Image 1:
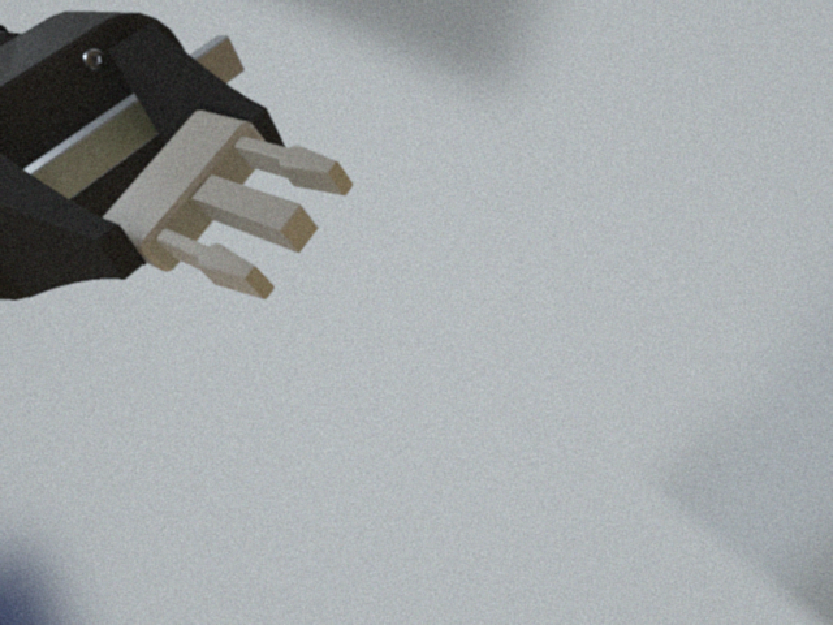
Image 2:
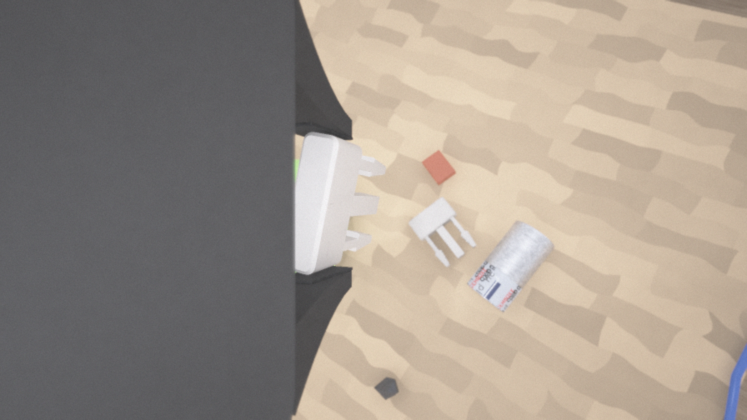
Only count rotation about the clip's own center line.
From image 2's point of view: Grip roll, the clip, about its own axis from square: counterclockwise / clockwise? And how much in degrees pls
12° clockwise
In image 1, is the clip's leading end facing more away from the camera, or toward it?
toward
